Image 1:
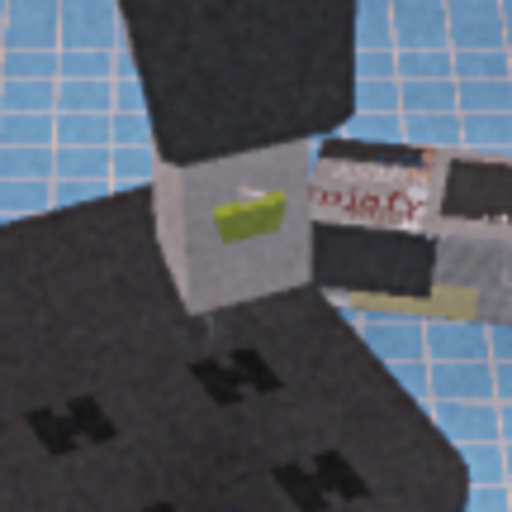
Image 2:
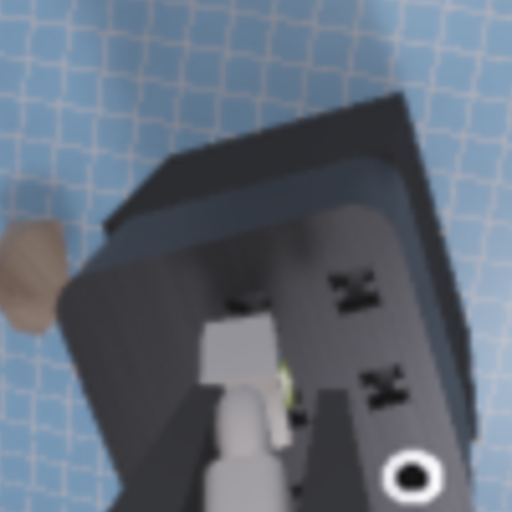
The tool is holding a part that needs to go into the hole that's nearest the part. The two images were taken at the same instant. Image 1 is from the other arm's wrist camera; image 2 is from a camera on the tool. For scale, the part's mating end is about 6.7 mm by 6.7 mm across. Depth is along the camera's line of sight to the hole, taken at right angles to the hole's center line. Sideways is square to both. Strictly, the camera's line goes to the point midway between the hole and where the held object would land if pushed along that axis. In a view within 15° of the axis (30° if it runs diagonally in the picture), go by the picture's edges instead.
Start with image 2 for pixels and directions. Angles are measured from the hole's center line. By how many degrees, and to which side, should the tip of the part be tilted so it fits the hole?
11° to the right
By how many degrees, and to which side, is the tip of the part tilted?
11° to the left
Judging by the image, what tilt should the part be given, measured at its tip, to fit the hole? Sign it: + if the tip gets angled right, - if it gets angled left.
11°
